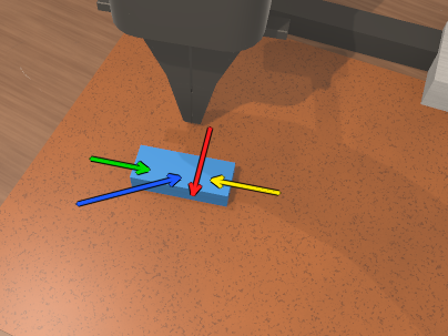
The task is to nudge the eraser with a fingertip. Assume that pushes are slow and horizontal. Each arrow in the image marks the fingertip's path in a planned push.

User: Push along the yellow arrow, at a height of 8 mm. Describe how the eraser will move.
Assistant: It slides along with almost no turn.
